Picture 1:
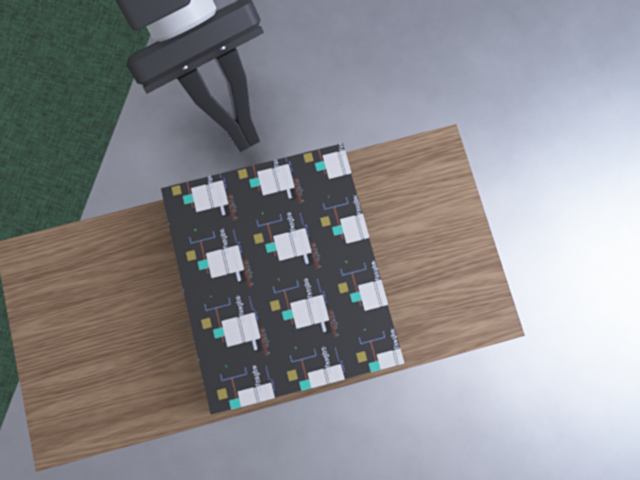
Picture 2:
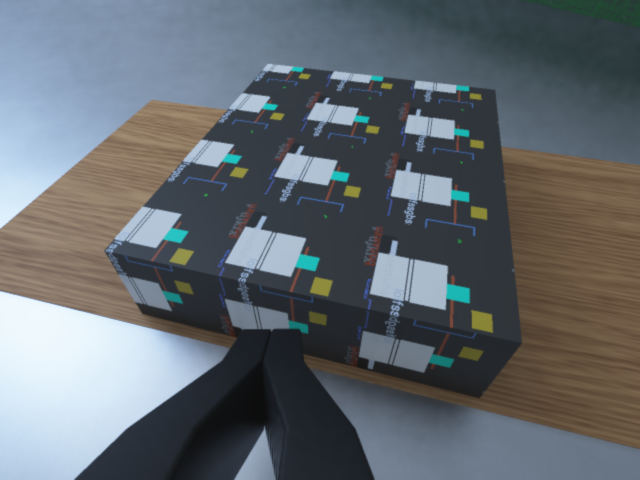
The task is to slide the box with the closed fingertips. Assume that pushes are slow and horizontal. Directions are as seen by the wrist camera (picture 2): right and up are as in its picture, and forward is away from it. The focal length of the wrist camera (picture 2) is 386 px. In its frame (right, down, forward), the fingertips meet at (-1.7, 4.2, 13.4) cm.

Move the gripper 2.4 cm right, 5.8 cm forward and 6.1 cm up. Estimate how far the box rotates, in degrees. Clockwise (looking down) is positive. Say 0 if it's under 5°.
0

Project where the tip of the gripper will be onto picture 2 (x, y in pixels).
(335, 201)

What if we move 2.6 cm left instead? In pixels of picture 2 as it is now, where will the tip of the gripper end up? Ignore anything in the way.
(198, 360)

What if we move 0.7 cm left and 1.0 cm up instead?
(253, 330)

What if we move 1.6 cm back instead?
(265, 376)
